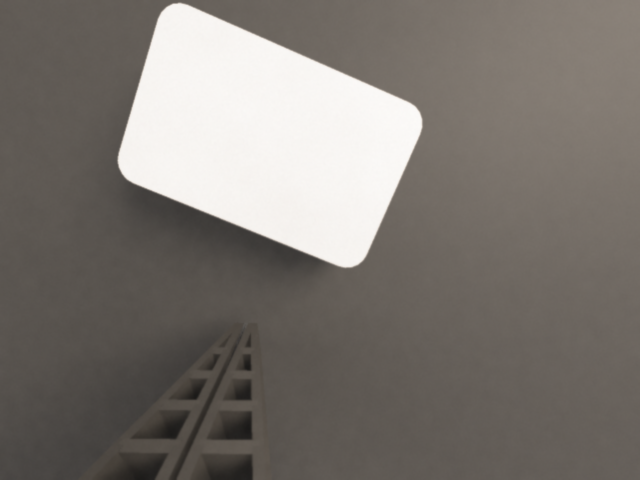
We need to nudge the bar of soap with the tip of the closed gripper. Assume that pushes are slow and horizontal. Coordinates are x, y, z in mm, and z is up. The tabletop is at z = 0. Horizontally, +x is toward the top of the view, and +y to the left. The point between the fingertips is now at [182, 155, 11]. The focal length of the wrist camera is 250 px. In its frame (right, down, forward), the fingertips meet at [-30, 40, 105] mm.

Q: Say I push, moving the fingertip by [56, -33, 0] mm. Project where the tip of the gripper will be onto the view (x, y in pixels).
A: [326, 200]

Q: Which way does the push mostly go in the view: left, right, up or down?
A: up

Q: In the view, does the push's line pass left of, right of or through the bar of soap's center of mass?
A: Right of it

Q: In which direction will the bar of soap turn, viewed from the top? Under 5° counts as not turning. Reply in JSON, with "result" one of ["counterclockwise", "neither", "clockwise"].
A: {"result": "counterclockwise"}
